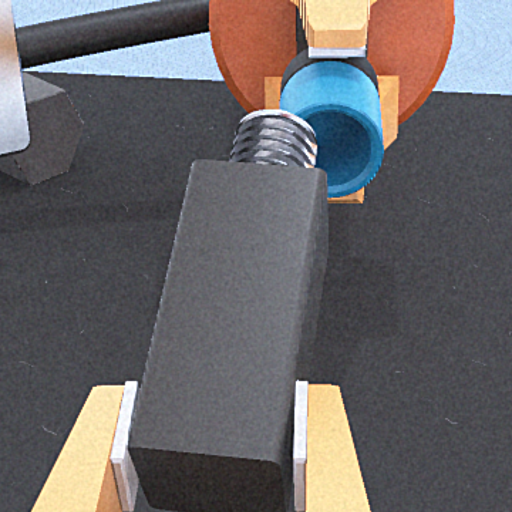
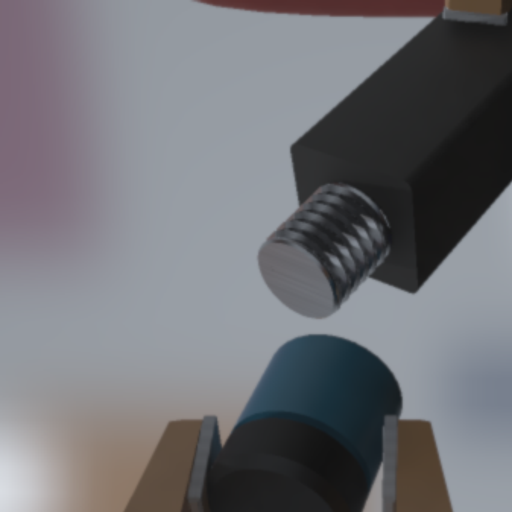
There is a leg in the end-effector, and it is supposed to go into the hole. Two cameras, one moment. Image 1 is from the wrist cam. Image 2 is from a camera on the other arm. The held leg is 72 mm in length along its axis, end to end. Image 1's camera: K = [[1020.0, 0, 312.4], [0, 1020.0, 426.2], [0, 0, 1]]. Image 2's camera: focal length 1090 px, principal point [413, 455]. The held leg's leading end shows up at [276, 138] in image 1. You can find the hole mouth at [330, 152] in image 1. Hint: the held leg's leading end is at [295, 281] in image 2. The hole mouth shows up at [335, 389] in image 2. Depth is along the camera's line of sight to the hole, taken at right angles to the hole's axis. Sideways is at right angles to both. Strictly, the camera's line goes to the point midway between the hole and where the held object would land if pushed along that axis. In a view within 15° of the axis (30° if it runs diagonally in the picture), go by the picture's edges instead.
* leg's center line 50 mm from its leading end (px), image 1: [233, 364]
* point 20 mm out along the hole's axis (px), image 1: [331, 206]
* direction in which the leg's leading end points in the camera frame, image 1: [0.13, -0.88, 0.46]
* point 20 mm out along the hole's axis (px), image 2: [371, 314]
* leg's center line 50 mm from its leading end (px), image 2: [455, 119]
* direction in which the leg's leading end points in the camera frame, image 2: [-0.52, 0.67, -0.52]
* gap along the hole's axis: 12 mm
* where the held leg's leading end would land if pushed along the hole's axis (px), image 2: [269, 327]
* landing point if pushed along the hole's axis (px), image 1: [278, 107]
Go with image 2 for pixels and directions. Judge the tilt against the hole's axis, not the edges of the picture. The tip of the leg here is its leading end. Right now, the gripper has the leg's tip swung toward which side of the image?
Left
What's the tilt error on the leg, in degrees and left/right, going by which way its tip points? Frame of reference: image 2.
13° left
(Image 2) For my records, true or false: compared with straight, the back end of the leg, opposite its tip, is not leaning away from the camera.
True
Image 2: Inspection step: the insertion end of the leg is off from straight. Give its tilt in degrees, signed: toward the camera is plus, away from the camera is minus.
-14°
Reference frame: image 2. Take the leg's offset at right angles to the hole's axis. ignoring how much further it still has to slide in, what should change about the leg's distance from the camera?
make it farther
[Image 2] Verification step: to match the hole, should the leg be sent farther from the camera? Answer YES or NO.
YES
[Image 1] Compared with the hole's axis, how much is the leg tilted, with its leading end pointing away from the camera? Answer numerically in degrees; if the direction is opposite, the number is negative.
-18
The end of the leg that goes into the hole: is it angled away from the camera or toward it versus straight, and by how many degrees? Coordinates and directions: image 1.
Toward the camera, 18°
